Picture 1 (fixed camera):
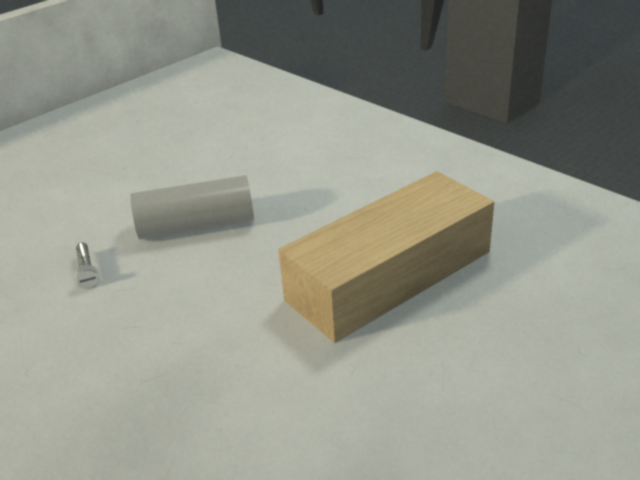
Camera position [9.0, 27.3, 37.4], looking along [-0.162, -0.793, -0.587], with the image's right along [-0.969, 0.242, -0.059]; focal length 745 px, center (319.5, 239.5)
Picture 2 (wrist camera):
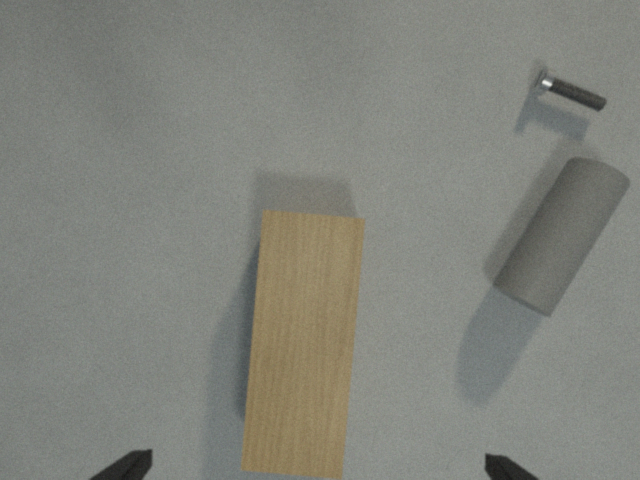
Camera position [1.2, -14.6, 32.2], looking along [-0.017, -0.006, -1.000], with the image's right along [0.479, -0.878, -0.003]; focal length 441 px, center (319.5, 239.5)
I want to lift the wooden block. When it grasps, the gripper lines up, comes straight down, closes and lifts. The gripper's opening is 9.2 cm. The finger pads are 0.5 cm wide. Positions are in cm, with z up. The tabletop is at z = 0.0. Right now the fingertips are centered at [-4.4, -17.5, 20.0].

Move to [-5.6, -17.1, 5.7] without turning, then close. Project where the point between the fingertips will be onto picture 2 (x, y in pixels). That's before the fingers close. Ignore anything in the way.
[304, 351]

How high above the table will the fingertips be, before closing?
5.7 cm

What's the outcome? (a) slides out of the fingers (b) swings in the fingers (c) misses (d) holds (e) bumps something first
c
